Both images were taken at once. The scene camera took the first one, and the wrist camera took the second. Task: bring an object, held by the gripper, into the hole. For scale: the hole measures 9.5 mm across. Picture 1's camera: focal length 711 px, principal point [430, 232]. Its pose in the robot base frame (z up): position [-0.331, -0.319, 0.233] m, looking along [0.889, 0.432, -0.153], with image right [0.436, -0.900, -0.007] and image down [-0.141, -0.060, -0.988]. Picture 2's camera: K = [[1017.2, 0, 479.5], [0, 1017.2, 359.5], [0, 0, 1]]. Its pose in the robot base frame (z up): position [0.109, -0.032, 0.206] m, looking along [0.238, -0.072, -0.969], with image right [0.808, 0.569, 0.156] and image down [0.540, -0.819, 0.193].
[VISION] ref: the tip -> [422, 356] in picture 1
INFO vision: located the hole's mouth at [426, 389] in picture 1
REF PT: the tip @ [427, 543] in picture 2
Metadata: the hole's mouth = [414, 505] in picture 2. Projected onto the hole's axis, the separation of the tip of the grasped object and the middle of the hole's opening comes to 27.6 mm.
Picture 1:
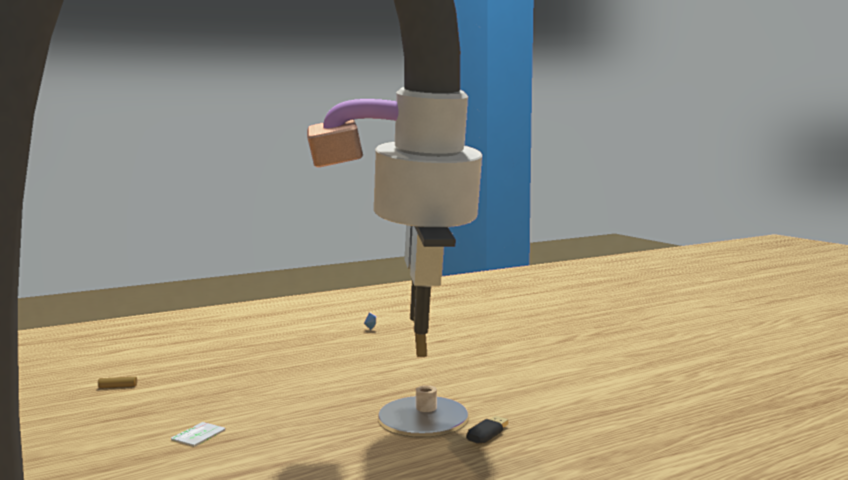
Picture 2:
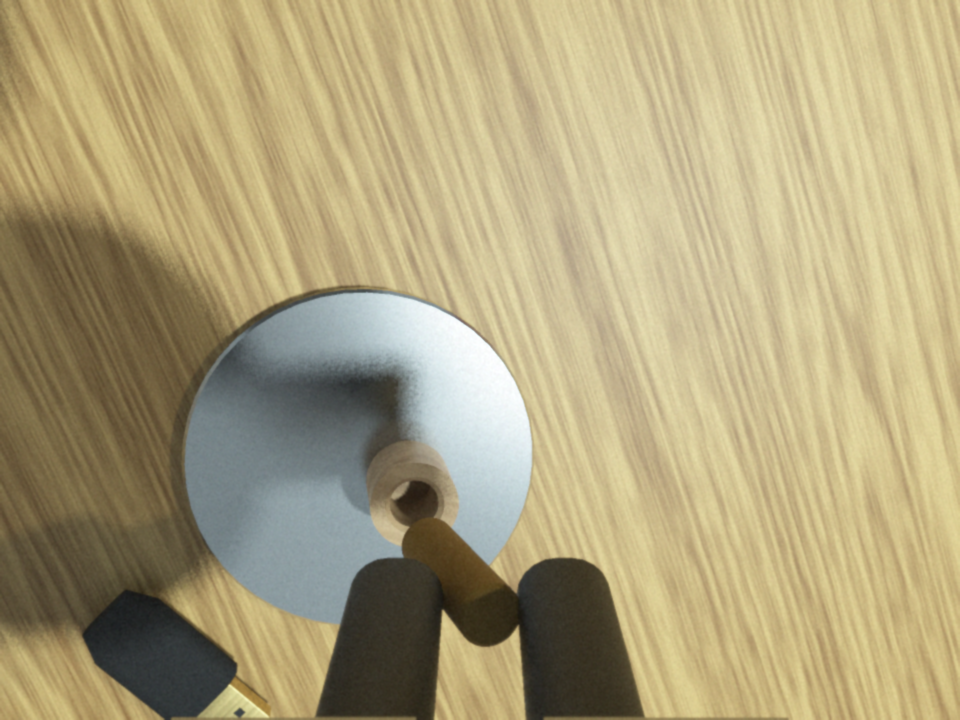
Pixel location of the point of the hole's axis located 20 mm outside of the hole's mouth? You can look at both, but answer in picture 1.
[425, 365]
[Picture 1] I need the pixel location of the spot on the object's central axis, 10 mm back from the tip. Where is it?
[421, 344]
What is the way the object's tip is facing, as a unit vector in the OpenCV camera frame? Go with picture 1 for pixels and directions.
[0.08, 1.00, -0.01]
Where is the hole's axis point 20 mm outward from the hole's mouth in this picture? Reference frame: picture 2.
[425, 544]
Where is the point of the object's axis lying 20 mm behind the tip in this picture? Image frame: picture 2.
[464, 585]
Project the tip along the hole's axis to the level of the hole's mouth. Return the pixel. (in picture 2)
[412, 490]
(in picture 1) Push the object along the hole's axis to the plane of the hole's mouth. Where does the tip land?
[422, 389]
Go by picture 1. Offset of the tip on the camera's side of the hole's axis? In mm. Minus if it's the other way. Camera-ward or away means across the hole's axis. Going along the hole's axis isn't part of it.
0.9
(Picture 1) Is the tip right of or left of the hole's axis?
Left
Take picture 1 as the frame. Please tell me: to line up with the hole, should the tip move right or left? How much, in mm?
Right, 3.0 mm
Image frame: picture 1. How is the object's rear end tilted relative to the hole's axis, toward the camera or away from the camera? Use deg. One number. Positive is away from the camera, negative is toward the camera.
9
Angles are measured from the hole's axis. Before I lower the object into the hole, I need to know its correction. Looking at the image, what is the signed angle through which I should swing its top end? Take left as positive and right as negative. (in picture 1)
-4°
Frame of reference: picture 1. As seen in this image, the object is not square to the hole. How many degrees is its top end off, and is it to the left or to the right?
4 degrees, to the left
